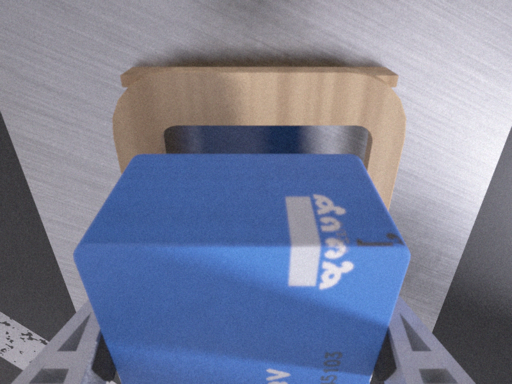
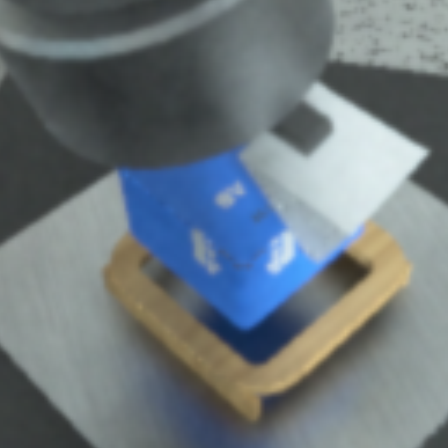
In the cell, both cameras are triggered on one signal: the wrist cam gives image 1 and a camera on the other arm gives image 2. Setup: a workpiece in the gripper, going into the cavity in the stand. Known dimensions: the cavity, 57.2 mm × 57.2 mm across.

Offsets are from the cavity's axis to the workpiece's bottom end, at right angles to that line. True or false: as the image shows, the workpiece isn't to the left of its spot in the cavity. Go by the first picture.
False
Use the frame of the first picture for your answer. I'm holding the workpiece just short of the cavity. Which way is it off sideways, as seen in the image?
Left.
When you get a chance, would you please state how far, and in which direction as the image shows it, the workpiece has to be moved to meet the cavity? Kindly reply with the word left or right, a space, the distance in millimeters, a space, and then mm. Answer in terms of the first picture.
right 5 mm
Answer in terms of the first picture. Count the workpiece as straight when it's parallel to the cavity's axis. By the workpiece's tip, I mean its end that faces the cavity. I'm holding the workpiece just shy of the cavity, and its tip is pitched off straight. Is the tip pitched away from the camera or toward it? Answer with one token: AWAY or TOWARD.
TOWARD
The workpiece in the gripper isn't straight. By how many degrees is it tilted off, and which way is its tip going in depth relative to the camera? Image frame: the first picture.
3°, tip toward the camera
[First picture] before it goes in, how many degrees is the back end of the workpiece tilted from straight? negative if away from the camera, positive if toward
-3°
